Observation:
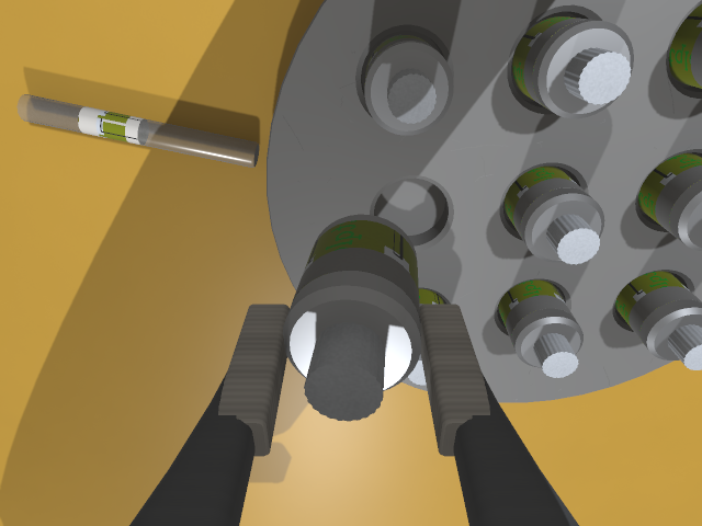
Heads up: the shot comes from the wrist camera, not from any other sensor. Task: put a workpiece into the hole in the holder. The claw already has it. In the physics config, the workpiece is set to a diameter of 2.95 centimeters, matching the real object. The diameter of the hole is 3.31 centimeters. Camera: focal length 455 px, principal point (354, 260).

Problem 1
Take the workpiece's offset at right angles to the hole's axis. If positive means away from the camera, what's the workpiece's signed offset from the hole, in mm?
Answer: -21.2 mm

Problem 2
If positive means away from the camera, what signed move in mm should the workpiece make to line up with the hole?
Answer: +21.2 mm

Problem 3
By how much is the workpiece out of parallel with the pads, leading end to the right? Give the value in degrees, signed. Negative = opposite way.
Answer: 5

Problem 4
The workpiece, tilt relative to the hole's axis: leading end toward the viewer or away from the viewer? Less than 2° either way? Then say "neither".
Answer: neither

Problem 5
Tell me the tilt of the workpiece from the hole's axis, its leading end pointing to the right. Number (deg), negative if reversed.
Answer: 3

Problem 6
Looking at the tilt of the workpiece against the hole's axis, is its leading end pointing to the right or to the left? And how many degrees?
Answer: Right, 3°
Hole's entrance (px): (411, 215)
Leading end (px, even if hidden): (364, 259)
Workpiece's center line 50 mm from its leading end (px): (344, 388)
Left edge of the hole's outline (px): (374, 219)
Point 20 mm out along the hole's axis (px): (415, 236)
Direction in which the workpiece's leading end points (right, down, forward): [0.09, -0.48, 0.87]
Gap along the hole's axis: 72.2 mm
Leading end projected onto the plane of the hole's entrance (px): (366, 173)
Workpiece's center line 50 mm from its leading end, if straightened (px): (360, 392)
